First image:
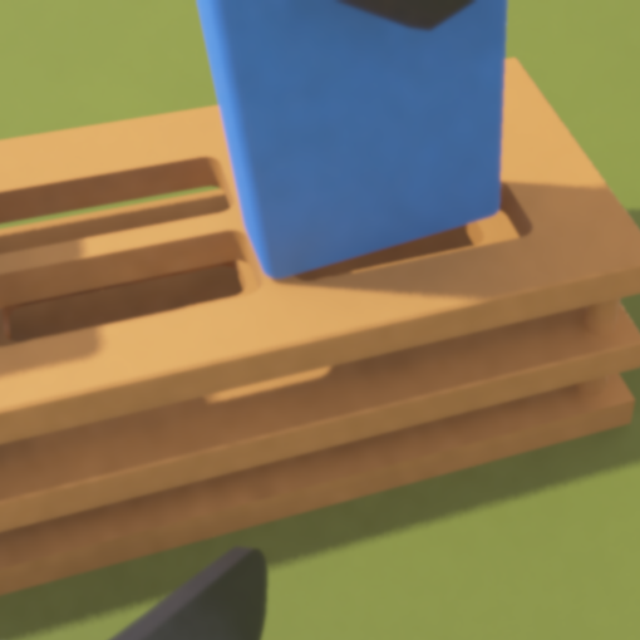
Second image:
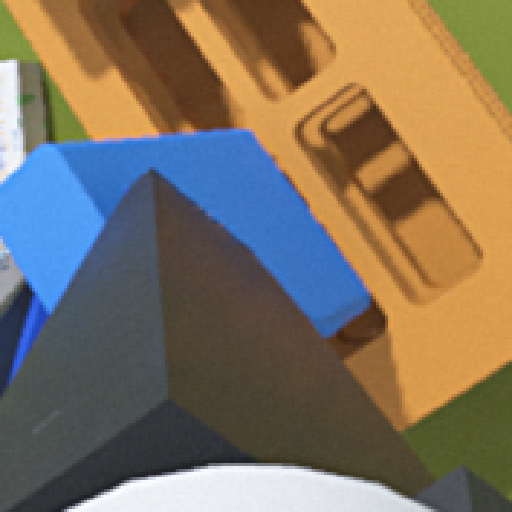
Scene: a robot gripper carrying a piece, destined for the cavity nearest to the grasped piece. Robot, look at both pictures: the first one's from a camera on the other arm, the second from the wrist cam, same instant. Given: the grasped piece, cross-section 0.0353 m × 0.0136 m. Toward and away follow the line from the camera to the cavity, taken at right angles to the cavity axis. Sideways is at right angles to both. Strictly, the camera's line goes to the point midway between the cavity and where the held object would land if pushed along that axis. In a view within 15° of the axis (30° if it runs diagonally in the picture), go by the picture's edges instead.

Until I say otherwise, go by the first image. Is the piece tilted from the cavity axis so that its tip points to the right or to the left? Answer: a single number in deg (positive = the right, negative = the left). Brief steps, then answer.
Tip at [373, 217]
30 mm back along its center line: [359, 46]
If it were straight, that would be at [366, 31]
The difference has a component of 7.5 px to the left
At about 8.08 px/mm, that's 7.5 / 8.08 = 0.9 mm
Its back end leans asin(0.9 / 30) = 2° that way, so its tip points to the right
=> 2

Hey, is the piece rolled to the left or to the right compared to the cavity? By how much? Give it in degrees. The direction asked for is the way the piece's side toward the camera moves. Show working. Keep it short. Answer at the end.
Across its tip, its midline runs from [258, 250] to [482, 186]
Matched to the cavity, that would run from [256, 246] to [484, 189]
So it's rolled about 3° to the right
=> 3° right

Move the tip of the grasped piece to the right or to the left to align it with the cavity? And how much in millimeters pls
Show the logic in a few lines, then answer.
Tip at [373, 217], cavity at [405, 227]
Gap along the axis ≈ 2.3 mm
Pushed straight in, it lands at [374, 229]
Its miss has a component of 31.9 px to the left
Scale that way ≈ 6.89 px/mm
Offset = 31.9 / 6.89 = 4.6 mm
=> 4.6 mm right

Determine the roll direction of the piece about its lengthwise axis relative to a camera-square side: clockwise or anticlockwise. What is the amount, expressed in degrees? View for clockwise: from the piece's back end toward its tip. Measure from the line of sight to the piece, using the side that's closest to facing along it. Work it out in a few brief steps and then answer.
Across its tip, its midline runs from [258, 250] to [482, 186]
Square to the camera, that would run from [253, 225] to [491, 208]
So it's rolled about 16° anticlockwise
=> 16° anticlockwise

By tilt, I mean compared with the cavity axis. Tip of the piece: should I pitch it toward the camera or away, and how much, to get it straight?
Toward, 6°

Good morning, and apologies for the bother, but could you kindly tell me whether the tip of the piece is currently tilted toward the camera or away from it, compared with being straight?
Away

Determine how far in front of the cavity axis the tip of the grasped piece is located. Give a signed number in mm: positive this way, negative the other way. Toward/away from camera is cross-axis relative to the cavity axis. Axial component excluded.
0.3
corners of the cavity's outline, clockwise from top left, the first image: [272, 221], [502, 176], [538, 233], [296, 284]
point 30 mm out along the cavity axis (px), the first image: [403, 45]
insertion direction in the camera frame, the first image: [-0.06, 0.71, 0.71]
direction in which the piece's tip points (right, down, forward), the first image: [-0.04, 0.62, 0.78]
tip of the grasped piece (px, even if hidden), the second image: [280, 235]
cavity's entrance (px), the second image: [295, 260]
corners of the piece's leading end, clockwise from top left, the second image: [193, 174], [246, 128], [372, 299], [314, 342]
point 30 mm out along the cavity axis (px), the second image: [237, 290]
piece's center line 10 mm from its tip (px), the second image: [254, 243]
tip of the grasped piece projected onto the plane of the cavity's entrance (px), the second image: [284, 233]

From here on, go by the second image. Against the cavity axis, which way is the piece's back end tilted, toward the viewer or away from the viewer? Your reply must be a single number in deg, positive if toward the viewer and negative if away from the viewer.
-6
